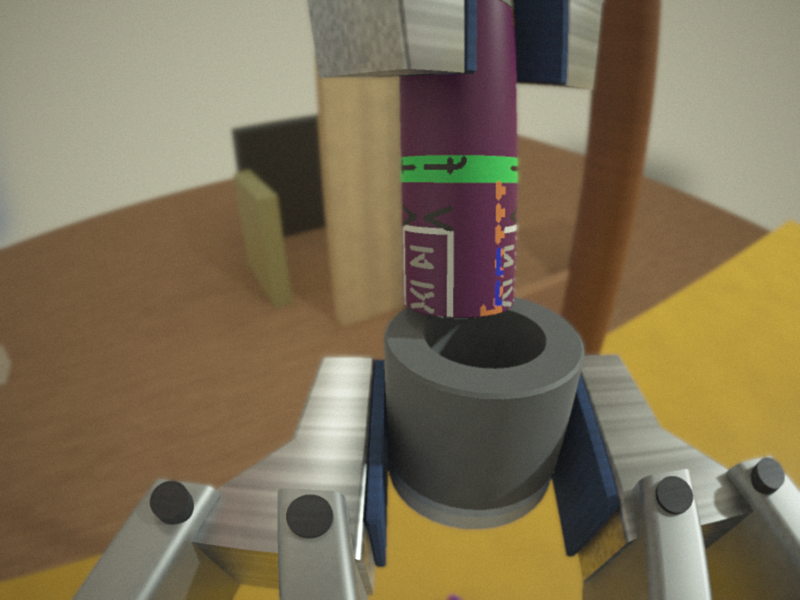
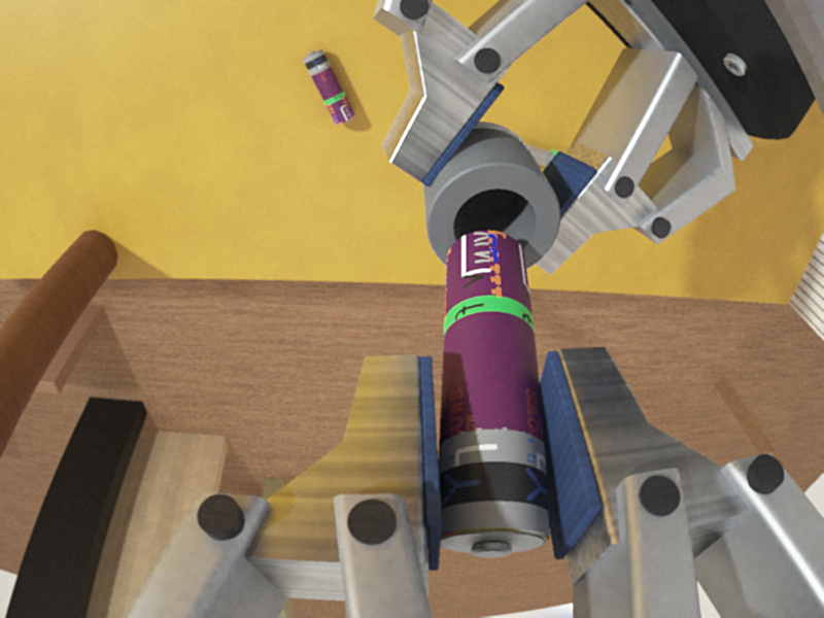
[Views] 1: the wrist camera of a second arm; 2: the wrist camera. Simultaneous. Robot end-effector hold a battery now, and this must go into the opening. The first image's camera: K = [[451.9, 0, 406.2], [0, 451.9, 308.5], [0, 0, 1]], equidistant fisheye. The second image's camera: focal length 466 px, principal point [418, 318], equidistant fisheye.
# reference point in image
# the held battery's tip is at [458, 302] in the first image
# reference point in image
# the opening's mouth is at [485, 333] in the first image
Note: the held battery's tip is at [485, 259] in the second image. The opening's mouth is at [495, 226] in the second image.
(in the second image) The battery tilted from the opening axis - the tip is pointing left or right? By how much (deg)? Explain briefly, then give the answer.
Tip at [485, 259]
50 mm back along its center line: [491, 544]
If it were straight, that would be at [541, 524]
The difference has a component of 57.0 px left
At about 8.54 px/mm, that's 57.0 / 8.54 = 6.7 mm
Its tail end leans asin(6.7 / 50) = 8° that way, so its tip points right
Answer: 8° right
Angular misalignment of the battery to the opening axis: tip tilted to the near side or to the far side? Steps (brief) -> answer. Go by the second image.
If it were straight, the battery would be seen about 36° from end-on
It's seen about 43° from end-on
Its tail end leans 43 - 36 = 7° to the far side, so its tip points to the near side
Answer: near side
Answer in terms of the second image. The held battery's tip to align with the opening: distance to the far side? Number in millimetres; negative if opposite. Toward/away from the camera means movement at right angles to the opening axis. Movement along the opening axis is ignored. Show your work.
The second image: tip at [485, 259], opening at [495, 226]
The first image: tip at [458, 302], opening at [485, 333]
Let g be the gap along the axis, d the offset away from the second image's camera, and s the offset to the right in the second image
s ≈ -3.2 mm
In the second image it looks 5.2 mm out along the axis: 0.54 g + 0.84 d + 0.03 s = 5.2
In the first image it looks 3.6 mm out along the axis: 0.87 g + 0.19 d - 0.46 s = 3.6
Solving: g = 1.2 mm, d = 5.5 mm
Answer: -5.5
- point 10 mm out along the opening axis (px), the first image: [492, 255]
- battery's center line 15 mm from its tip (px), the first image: [459, 185]
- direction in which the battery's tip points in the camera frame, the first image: [0.02, 0.96, 0.29]
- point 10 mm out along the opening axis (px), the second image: [505, 258]
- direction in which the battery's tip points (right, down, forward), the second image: [0.07, -0.77, 0.63]
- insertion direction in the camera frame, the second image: [-0.03, -0.67, 0.74]
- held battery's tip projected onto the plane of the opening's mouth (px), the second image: [484, 255]
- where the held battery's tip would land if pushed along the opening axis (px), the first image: [457, 311]
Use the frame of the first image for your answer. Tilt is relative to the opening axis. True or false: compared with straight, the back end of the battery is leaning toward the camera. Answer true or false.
false
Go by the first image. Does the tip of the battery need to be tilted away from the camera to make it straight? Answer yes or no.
yes
